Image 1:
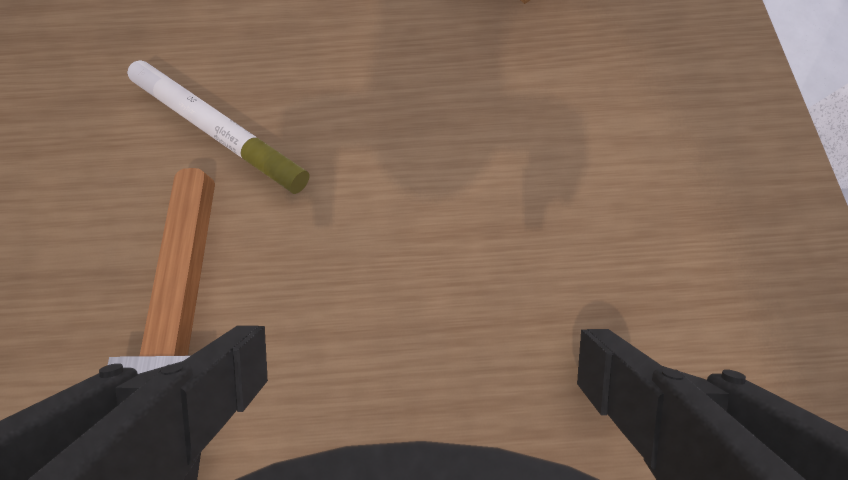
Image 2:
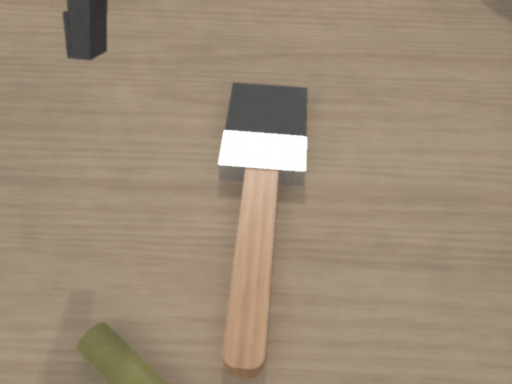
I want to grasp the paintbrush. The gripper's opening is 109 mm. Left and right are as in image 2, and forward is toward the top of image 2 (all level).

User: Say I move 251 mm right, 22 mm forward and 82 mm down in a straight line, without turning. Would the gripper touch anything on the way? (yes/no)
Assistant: yes
